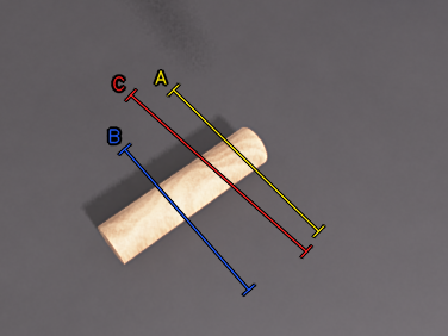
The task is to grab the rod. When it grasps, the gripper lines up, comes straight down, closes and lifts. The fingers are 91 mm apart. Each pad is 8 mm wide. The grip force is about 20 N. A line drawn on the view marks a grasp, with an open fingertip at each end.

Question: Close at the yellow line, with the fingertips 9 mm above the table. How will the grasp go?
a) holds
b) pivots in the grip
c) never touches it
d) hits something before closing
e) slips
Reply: a
